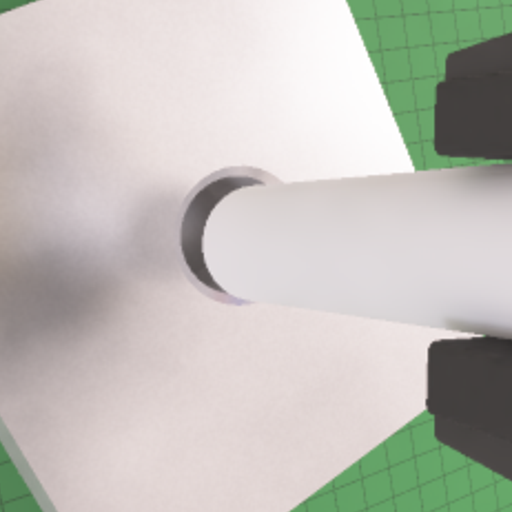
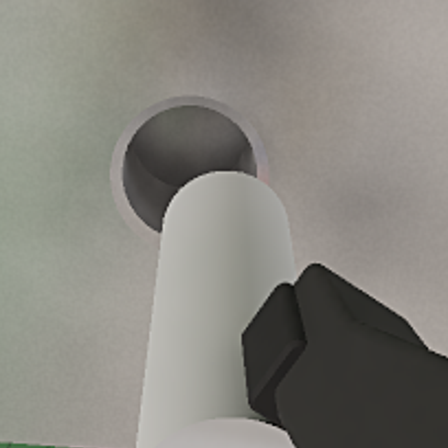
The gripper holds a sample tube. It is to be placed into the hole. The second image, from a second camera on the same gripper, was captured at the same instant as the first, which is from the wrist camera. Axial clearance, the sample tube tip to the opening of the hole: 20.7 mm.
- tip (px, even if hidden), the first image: (255, 243)
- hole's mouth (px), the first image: (242, 235)
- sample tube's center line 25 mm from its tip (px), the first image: (324, 245)
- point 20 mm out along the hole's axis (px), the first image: (288, 241)
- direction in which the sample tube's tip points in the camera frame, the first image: [-0.58, 0.00, 0.82]
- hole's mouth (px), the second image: (189, 177)
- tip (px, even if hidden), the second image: (225, 231)
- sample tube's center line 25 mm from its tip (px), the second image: (226, 289)
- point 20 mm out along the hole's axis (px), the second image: (189, 209)
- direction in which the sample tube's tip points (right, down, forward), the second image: [0.02, -0.50, 0.87]
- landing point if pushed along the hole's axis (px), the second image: (222, 196)
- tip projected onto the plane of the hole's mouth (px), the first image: (210, 237)
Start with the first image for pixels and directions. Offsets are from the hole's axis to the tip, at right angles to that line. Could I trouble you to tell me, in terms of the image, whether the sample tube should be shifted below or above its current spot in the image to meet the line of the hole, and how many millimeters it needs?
Above, 1 mm
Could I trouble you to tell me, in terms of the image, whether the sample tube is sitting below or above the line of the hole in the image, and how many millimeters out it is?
Below, 1 mm
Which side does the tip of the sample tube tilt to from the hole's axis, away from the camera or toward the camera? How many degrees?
0 deg
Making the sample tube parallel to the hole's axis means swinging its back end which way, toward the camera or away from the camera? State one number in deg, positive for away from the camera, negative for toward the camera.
0
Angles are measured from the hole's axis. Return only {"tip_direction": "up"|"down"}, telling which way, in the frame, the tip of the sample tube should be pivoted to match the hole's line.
{"tip_direction": "up"}
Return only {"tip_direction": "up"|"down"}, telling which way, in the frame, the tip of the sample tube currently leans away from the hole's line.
{"tip_direction": "down"}
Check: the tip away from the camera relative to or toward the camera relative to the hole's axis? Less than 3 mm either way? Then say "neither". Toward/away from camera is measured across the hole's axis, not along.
toward
